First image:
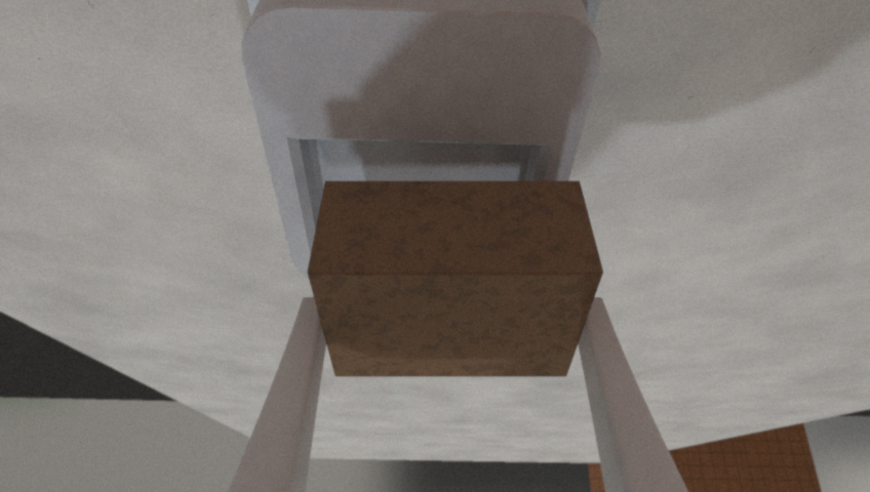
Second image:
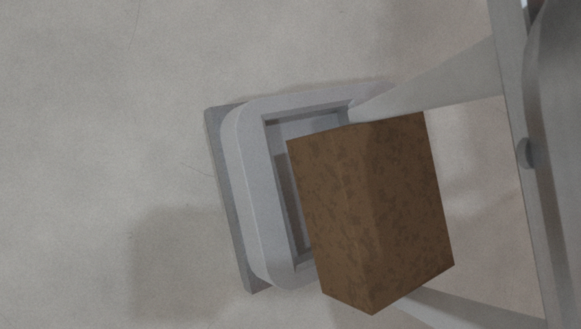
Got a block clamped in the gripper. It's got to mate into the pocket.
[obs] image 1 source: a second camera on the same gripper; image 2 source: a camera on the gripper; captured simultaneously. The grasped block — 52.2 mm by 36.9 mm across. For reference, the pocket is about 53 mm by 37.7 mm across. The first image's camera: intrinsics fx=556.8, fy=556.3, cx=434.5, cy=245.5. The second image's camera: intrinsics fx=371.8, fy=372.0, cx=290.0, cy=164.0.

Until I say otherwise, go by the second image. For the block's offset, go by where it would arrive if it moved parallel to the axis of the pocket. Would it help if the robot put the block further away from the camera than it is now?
No
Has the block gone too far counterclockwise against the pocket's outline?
Yes
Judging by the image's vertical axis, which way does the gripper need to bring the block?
Up
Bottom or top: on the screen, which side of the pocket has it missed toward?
bottom
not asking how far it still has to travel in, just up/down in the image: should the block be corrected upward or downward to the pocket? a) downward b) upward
b
